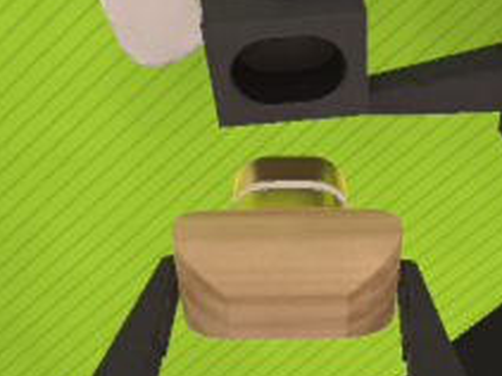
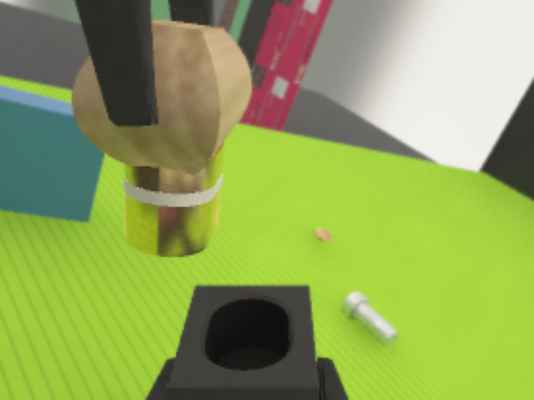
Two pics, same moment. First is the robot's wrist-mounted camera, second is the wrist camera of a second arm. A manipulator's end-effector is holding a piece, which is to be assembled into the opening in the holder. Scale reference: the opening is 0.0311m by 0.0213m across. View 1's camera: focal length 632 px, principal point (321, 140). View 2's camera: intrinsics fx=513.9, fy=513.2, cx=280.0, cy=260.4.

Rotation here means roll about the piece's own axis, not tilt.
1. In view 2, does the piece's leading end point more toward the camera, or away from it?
Away
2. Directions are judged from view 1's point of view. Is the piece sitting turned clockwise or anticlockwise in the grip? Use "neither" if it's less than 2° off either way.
neither
